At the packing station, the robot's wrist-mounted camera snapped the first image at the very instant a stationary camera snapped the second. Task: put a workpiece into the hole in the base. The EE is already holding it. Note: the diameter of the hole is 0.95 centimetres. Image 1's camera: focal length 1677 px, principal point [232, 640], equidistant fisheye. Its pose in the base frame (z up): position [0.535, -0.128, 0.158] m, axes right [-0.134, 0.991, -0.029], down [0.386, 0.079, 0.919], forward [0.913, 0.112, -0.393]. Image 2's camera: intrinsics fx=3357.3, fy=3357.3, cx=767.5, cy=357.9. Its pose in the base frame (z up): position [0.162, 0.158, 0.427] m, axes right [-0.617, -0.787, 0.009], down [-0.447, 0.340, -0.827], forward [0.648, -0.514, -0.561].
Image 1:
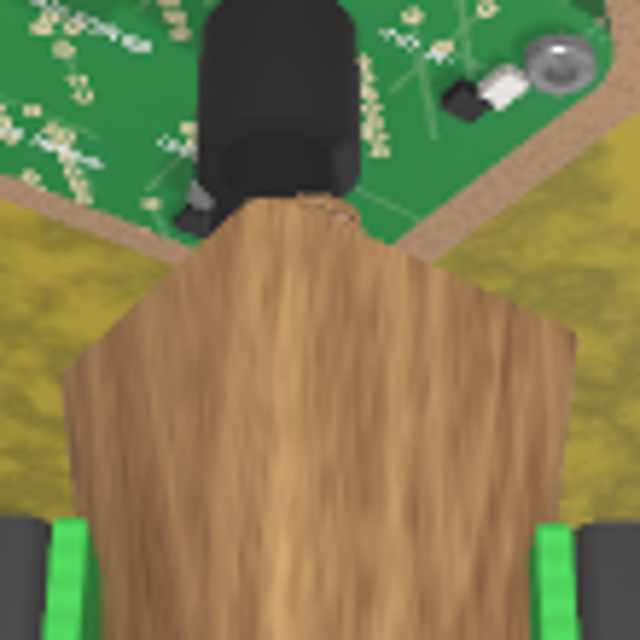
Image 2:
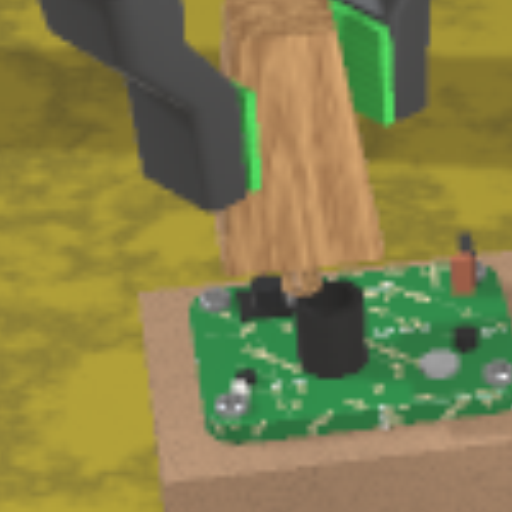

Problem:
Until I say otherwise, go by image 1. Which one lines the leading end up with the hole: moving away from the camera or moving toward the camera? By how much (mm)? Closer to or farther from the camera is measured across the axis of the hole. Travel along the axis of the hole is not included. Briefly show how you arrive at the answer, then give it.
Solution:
Image 1: leading end at [314, 221], hole at [277, 168]
Image 2: leading end at [302, 285], hole at [328, 297]
Let g be the gap along the axis, d the offset away from image 1's camera, and s the offset to the right in image 1
s ≈ 3.1 mm
In image 1 it looks 4.3 mm out along the axis: 0.77 g + 0.63 d - 0.01 s = 4.3
In image 2 it looks -4.9 mm across the axis (right is positive): -0.62 d - 0.78 s = -4.9
Solving: g = 2.3 mm, d = 4.0 mm
Answer: toward, 4.0 mm
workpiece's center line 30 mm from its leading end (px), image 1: [312, 547]
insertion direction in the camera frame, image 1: [0.03, -0.92, 0.39]
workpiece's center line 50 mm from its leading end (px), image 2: [283, 58]
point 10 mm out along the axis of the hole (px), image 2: [325, 253]
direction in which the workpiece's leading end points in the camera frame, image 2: [-0.01, 0.83, 0.56]
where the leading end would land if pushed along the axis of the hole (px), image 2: [302, 295]
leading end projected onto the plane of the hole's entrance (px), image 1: [314, 199]
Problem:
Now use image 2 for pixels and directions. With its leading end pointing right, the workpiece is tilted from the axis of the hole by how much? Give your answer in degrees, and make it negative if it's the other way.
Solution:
0
